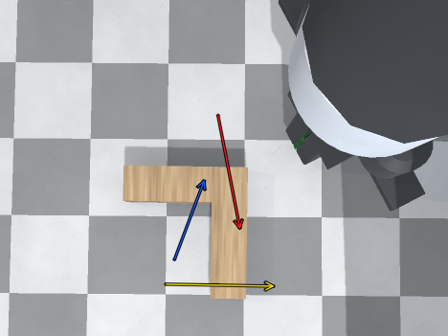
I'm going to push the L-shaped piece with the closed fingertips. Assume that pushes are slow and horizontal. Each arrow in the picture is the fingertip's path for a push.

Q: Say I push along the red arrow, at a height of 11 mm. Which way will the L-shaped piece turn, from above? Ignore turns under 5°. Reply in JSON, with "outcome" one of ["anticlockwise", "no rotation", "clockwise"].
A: {"outcome": "clockwise"}
